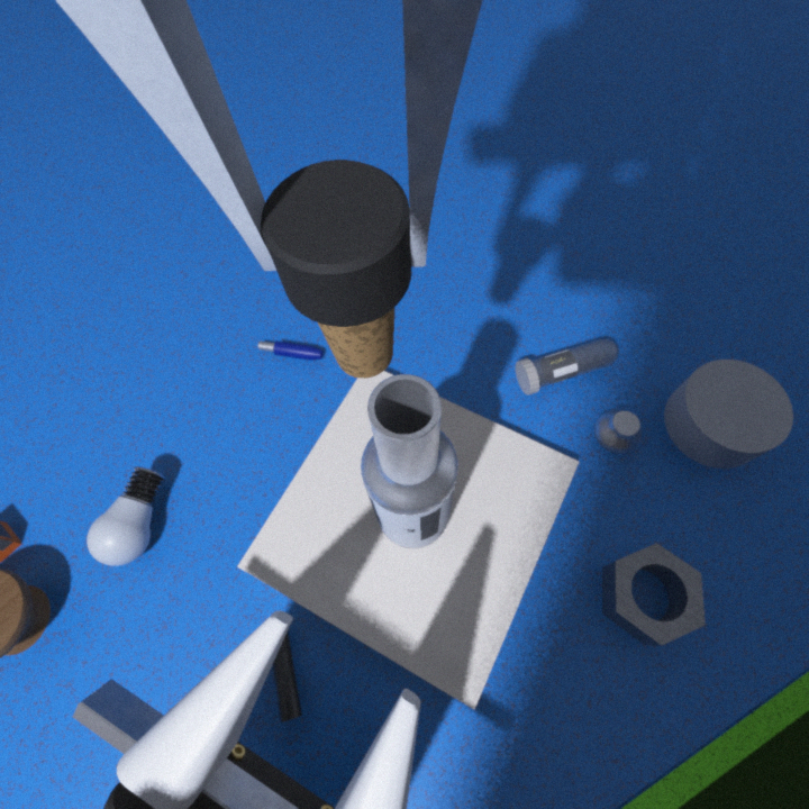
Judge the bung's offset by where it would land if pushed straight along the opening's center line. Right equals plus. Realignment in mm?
7.9 mm
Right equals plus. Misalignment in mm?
-7.9 mm
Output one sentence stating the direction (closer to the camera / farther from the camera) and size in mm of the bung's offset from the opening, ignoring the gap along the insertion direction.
The bung is 1.2 mm farther from the camera.
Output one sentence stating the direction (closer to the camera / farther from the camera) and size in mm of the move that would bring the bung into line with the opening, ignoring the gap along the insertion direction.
Move it 1.2 mm closer to the camera.
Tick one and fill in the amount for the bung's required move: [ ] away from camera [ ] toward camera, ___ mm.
Toward camera, 1.2 mm
